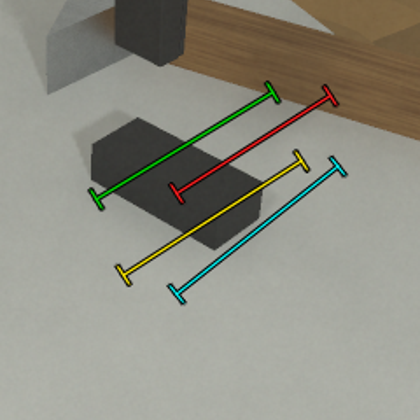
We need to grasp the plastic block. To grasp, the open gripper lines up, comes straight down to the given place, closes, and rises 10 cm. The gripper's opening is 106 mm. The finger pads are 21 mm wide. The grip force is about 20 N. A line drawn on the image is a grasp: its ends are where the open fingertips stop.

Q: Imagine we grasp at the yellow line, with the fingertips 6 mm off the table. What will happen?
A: It's held firmly, and lifts cleanly.
